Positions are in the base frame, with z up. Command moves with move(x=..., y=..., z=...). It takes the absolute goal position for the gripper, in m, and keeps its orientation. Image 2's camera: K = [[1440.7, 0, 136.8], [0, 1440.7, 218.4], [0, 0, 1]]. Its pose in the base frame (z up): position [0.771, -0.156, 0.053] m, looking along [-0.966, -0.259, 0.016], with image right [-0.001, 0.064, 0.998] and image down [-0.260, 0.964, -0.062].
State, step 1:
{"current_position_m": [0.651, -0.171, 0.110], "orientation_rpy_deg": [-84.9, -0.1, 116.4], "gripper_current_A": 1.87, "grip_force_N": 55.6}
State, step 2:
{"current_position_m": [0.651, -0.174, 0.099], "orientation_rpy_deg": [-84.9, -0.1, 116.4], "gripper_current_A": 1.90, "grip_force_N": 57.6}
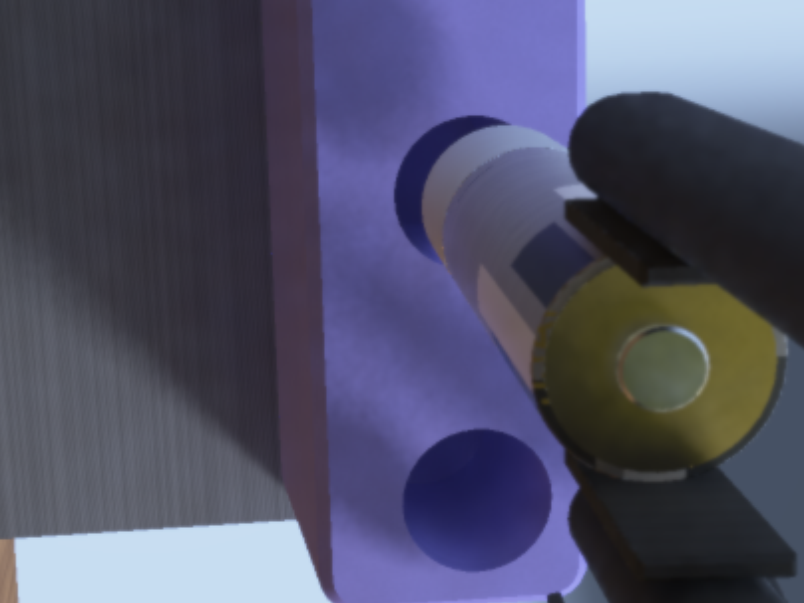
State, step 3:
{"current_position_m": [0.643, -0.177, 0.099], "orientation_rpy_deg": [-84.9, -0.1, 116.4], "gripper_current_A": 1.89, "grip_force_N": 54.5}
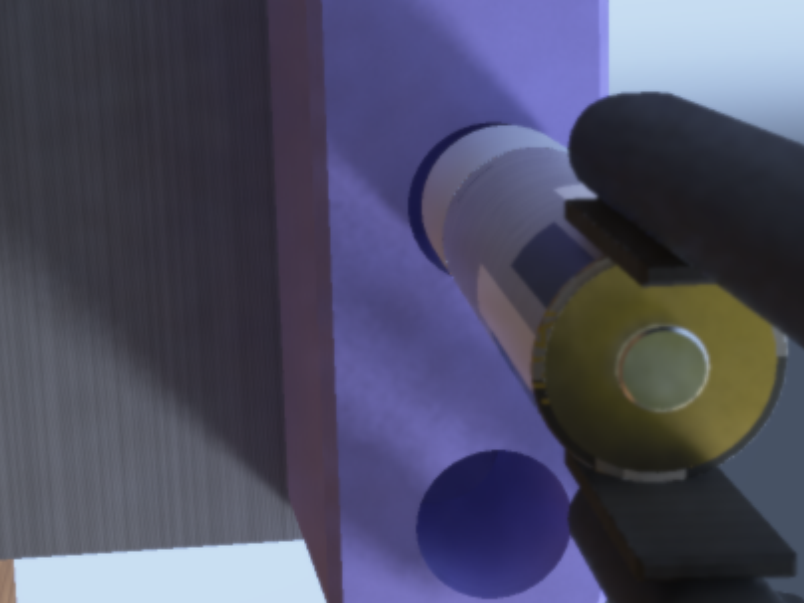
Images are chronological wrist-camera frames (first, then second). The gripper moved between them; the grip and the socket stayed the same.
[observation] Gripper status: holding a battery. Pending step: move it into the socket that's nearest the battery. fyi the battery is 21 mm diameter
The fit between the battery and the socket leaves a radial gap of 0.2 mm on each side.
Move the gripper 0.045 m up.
move(x=0.643, y=-0.177, z=0.144)

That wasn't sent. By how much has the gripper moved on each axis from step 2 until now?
[-0.008, -0.003, 0.000]

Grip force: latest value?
54.5 N
